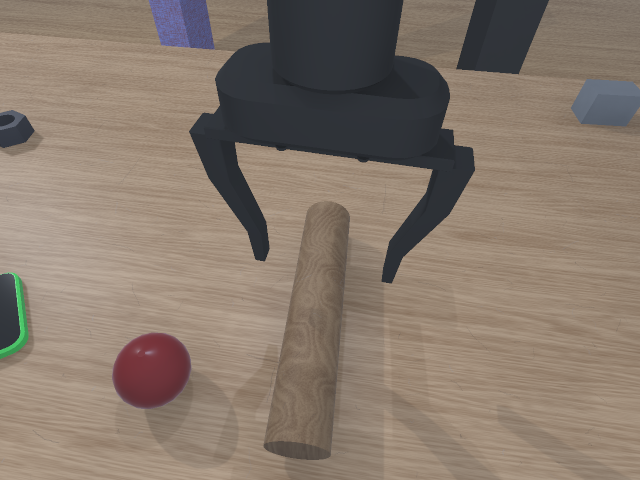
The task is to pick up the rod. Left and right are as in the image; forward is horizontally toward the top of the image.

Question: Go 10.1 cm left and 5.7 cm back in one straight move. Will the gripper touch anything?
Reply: No.
